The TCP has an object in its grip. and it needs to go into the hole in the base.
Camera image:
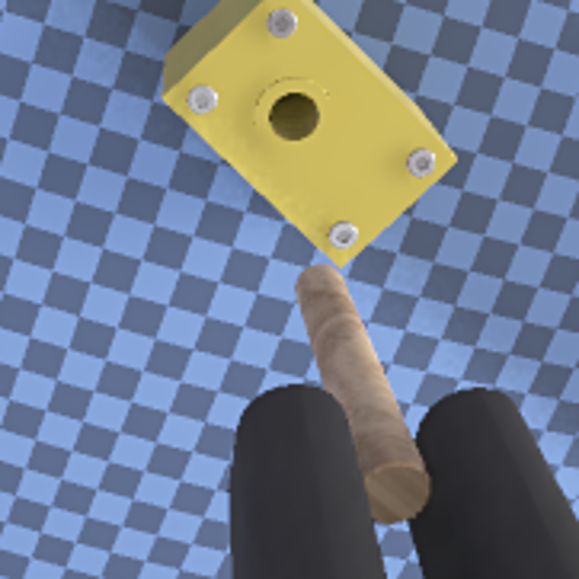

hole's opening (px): (294, 116)
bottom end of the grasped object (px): (319, 286)
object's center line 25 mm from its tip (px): (340, 345)
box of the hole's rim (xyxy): [269, 92, 319, 140]
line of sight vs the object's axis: 21°
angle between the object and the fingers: 5°
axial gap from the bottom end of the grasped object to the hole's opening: 44 mm
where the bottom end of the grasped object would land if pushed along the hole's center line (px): (293, 193)
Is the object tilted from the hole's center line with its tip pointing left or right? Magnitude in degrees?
2° left
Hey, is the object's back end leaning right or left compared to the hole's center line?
right
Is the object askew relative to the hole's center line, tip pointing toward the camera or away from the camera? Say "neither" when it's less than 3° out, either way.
away
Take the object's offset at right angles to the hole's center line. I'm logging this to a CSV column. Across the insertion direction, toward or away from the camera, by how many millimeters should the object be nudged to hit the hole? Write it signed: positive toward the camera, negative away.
15
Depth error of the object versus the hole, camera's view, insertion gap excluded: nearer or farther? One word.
farther
